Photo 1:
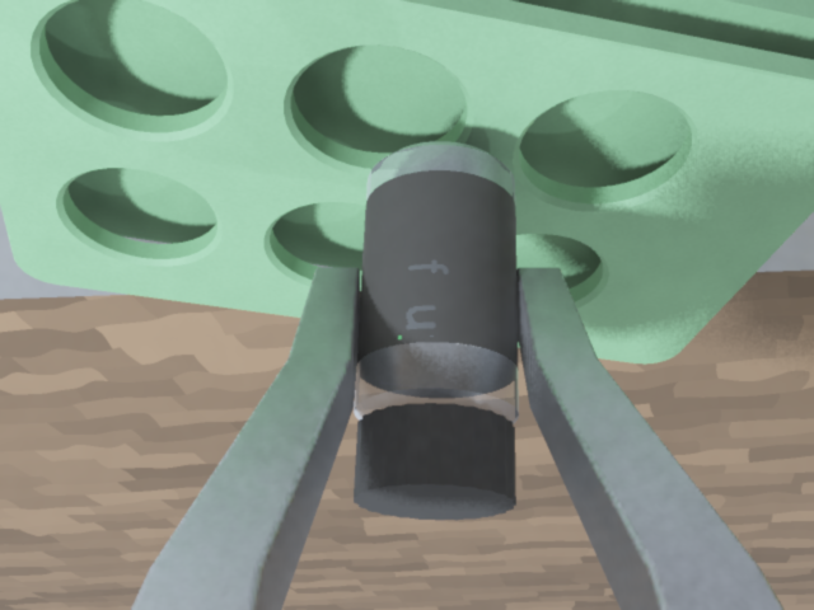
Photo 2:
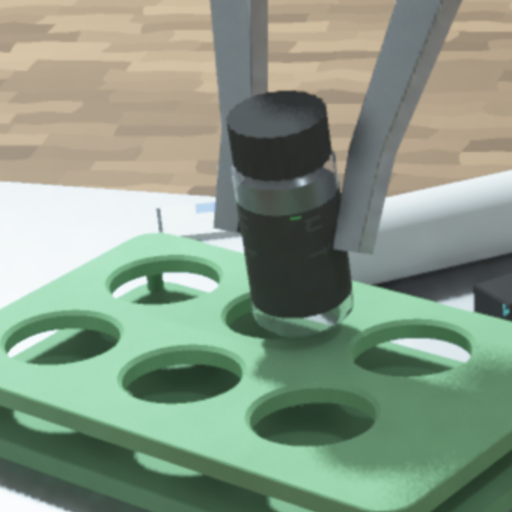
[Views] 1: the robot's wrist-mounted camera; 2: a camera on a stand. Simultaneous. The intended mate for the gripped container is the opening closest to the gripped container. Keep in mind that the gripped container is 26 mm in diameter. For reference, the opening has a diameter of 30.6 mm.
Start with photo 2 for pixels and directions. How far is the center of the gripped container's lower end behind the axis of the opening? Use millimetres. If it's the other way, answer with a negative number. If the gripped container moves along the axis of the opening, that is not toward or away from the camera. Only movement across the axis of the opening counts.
-13.2
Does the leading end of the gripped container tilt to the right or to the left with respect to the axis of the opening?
Right
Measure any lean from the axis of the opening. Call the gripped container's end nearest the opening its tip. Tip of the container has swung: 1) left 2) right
2
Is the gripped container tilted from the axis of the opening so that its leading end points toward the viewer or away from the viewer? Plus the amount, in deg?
Away, 7 degrees
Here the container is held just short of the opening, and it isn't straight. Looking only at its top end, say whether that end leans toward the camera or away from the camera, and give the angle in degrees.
Toward the camera, 7°
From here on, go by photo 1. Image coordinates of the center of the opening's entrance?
(378, 117)
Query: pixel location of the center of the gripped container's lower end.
(441, 176)
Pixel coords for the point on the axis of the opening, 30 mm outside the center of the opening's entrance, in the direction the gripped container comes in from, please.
(369, 260)
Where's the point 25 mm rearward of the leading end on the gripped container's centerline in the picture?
(438, 305)
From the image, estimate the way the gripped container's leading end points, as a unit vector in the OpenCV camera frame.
[0.03, -0.91, 0.41]
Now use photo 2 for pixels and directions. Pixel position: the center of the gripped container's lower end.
(304, 313)
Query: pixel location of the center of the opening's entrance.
(282, 311)
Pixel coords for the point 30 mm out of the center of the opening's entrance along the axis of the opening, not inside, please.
(274, 206)
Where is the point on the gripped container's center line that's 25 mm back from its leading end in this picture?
(292, 230)
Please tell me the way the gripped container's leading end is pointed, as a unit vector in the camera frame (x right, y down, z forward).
[0.14, 0.85, 0.51]
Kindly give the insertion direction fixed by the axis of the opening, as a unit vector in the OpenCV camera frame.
[0.08, 0.91, 0.41]
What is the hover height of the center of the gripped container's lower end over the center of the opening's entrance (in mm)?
5.3 mm
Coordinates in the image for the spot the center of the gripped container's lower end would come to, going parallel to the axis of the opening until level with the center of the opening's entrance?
(306, 332)
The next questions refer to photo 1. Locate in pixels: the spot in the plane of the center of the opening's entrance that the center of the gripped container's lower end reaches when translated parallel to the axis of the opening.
(441, 153)
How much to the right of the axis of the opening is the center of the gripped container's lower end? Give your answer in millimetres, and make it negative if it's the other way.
+11.3
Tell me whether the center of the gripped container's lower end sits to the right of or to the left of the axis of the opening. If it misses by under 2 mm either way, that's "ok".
Right
